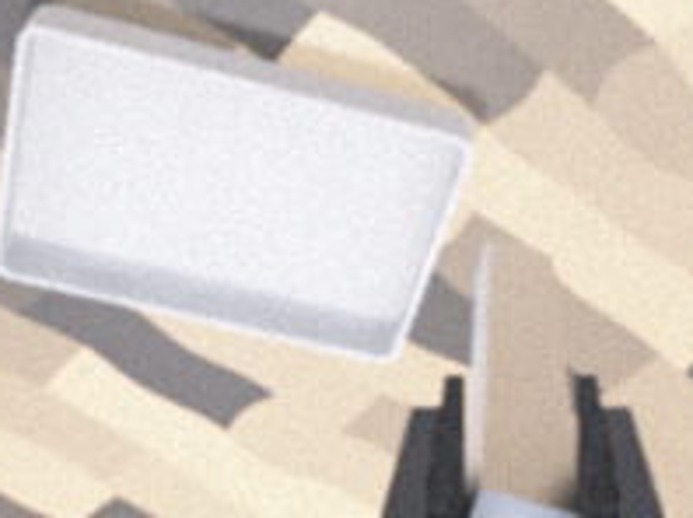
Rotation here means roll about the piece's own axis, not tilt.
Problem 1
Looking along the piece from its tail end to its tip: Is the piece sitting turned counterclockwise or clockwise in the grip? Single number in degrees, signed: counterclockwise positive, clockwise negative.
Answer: -18

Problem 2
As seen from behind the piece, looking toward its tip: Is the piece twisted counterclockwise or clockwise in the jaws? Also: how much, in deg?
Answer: 18 degrees clockwise

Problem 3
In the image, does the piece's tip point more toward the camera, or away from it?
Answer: Away

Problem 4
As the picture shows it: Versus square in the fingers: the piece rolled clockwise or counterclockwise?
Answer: Clockwise
